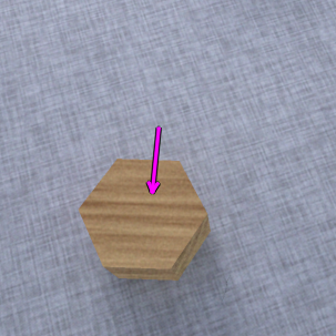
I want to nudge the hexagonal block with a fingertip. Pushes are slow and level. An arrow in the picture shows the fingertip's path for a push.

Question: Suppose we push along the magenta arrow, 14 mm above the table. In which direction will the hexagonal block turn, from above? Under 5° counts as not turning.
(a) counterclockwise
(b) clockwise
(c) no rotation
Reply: c
